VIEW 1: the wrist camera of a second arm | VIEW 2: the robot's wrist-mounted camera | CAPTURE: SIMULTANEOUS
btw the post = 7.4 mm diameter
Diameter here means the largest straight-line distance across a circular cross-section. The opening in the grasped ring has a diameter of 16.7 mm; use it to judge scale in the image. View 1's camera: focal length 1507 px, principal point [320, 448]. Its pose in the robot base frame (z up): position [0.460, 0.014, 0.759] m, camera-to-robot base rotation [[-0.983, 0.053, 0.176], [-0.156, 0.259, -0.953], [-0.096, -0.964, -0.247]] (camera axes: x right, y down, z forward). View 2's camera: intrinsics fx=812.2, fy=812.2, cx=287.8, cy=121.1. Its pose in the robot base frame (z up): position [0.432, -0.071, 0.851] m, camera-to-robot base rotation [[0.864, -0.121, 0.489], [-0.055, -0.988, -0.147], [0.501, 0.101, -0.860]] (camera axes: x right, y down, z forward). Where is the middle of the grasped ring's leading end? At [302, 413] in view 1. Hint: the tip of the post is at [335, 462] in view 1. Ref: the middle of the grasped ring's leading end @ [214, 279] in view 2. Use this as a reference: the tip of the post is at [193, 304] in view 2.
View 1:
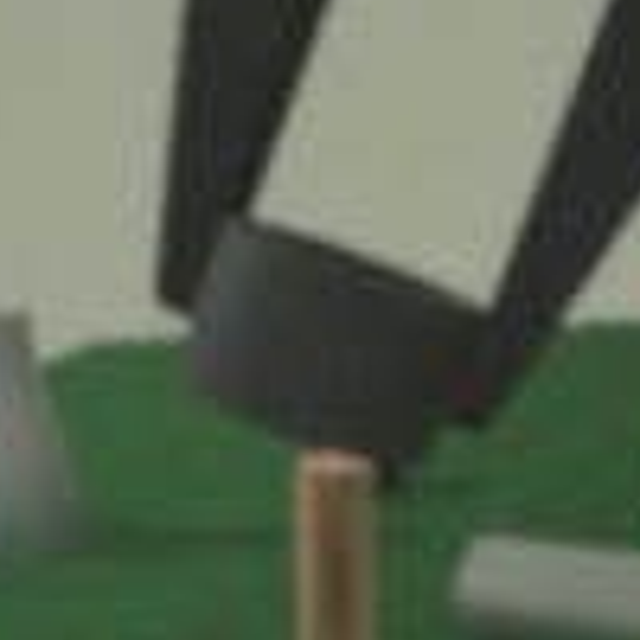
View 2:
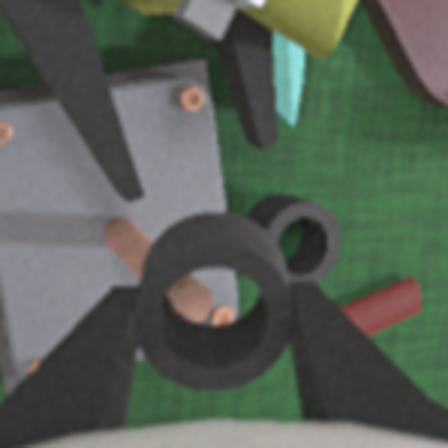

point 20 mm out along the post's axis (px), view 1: [331, 253]
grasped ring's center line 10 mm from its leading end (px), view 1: [340, 310]
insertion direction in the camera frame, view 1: [0.02, 0.97, 0.25]
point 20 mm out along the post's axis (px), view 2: [235, 344]
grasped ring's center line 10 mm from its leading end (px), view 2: [214, 305]
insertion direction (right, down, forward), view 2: [-0.43, -0.11, 0.89]
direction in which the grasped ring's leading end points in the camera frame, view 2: [-0.09, -0.23, 0.97]
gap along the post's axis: 6 mm
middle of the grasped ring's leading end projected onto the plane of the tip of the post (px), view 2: [201, 269]
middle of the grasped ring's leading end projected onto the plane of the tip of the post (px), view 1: [303, 478]
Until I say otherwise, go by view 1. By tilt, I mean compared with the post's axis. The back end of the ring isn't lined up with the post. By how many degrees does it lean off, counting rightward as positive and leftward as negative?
+21°
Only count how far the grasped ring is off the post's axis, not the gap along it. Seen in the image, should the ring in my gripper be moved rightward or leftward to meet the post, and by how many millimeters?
Rightward, 3 mm
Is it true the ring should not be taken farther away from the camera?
No
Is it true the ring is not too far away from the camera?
Yes
